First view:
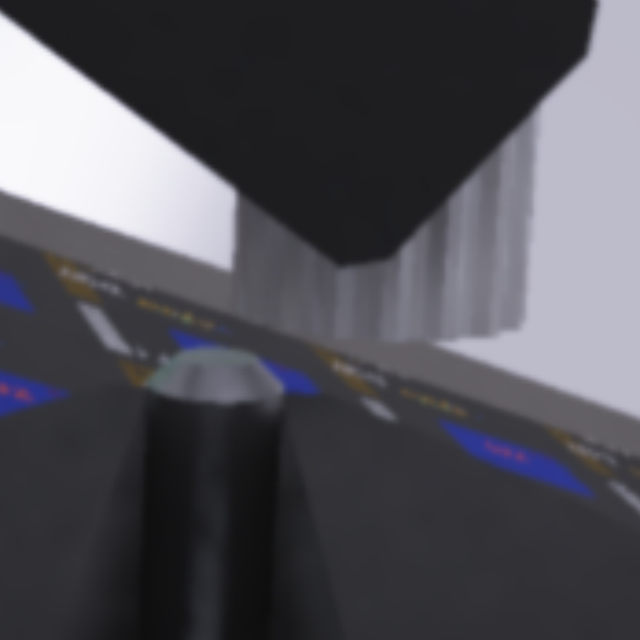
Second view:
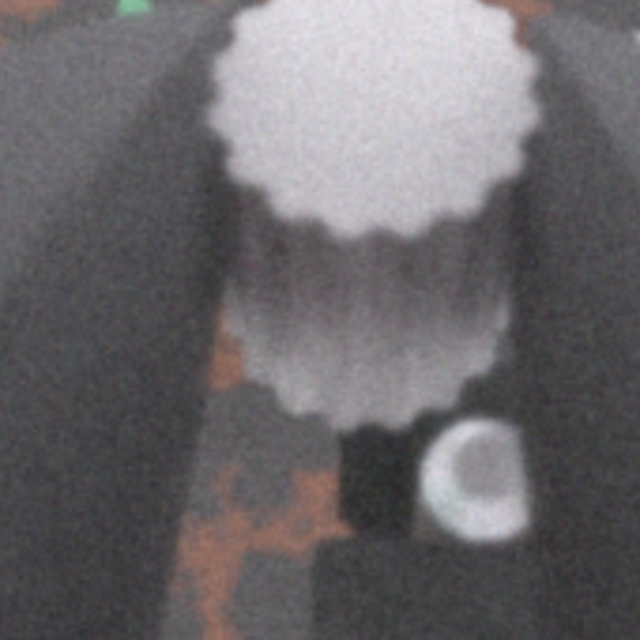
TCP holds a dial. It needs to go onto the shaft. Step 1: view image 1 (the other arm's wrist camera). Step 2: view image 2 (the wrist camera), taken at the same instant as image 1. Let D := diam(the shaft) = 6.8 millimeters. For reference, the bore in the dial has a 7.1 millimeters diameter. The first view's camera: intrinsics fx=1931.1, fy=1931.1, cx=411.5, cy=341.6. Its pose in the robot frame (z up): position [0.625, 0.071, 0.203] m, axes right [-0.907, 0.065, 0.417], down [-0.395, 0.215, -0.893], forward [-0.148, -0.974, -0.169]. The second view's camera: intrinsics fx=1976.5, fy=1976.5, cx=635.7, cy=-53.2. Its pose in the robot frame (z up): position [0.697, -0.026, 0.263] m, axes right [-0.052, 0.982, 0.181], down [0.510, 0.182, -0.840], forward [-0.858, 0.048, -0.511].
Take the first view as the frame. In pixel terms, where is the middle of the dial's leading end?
(378, 314)
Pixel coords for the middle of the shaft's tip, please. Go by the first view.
(216, 357)
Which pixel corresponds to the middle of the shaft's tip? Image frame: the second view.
(487, 468)
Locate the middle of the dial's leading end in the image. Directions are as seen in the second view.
(368, 298)
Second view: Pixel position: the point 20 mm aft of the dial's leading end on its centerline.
(375, 109)
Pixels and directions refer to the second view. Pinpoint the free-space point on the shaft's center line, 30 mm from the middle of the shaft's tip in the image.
(555, 192)
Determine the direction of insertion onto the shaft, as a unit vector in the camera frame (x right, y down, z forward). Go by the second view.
[-0.16, 0.60, 0.78]
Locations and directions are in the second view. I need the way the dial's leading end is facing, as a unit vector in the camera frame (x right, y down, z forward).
[-0.13, 0.60, 0.79]
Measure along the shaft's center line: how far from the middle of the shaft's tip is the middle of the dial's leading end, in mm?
0.9 mm
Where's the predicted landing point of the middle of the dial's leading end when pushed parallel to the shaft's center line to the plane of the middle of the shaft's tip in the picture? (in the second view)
(367, 305)
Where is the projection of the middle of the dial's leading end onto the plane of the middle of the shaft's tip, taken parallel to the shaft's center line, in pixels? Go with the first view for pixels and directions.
(377, 329)
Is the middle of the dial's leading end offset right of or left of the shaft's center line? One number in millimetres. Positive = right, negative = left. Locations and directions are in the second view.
-8.1
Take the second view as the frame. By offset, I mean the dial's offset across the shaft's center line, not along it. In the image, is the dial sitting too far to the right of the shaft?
No
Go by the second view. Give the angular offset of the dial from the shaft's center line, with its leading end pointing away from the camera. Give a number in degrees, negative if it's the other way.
0
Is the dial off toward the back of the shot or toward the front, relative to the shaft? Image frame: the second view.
Toward the back
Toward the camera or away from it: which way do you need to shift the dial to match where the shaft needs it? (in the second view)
Toward
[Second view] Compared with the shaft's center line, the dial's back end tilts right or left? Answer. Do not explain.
left
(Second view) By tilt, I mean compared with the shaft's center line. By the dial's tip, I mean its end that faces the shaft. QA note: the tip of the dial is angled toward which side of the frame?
Right
